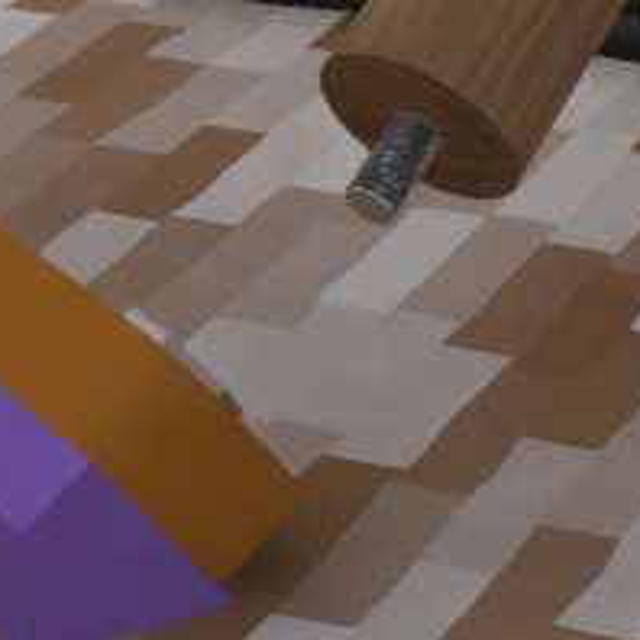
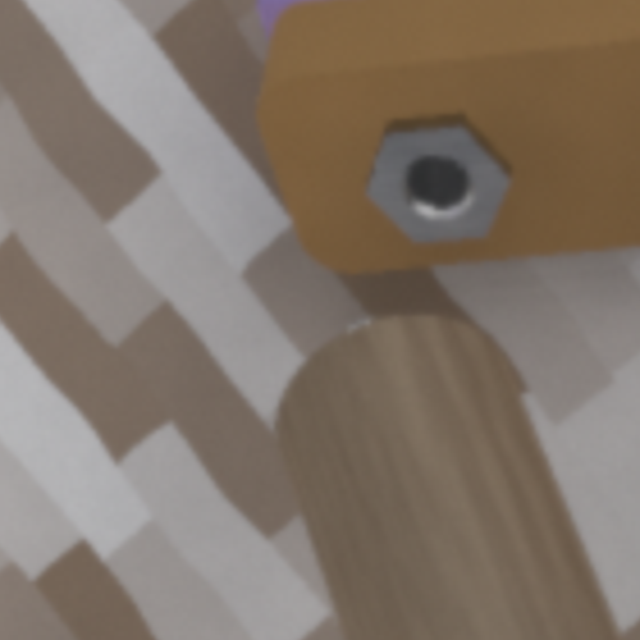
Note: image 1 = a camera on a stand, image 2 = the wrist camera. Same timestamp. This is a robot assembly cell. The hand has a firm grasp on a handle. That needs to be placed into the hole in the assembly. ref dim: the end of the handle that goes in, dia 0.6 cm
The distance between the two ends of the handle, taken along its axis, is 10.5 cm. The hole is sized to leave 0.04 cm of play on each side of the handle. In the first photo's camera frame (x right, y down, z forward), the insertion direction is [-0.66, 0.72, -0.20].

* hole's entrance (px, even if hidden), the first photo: (188, 359)
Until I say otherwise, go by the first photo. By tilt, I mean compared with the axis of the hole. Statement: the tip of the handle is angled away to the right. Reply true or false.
true
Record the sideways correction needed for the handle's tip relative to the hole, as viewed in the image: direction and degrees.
Left, 10°
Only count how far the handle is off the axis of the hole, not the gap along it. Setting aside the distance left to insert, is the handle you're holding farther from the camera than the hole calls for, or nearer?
Nearer
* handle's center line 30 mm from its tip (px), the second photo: (452, 561)
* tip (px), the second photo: (368, 341)
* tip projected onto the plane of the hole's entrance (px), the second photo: (386, 184)
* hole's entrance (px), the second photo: (437, 187)
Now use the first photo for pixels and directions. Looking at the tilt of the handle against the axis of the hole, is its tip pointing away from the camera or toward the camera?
toward
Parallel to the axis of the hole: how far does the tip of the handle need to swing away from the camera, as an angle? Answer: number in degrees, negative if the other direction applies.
17
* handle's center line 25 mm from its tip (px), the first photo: (484, 25)
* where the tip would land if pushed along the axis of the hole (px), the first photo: (208, 372)
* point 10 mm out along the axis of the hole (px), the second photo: (431, 251)
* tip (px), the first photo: (368, 207)
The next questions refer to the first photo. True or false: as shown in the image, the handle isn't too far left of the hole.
True
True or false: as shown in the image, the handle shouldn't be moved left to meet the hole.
False
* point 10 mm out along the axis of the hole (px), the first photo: (256, 289)
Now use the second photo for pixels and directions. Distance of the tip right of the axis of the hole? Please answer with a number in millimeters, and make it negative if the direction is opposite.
-5.4
